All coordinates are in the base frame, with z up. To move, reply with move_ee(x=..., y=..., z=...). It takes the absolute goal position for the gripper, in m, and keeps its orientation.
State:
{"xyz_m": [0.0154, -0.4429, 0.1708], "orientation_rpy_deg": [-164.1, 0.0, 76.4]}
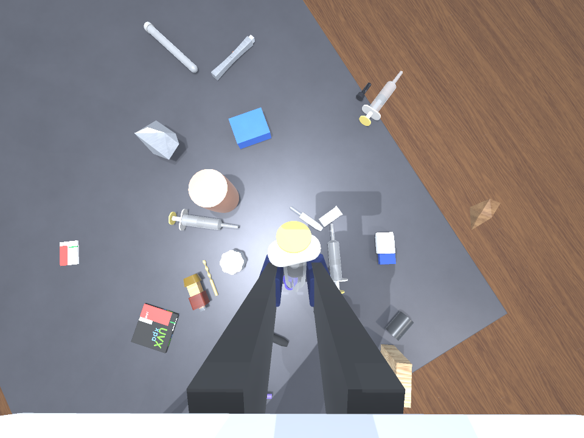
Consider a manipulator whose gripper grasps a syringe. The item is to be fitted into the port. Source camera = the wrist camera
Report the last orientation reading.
[-164.1, 0.0, 76.4]
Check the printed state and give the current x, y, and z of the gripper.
[0.0154, -0.4429, 0.1708]
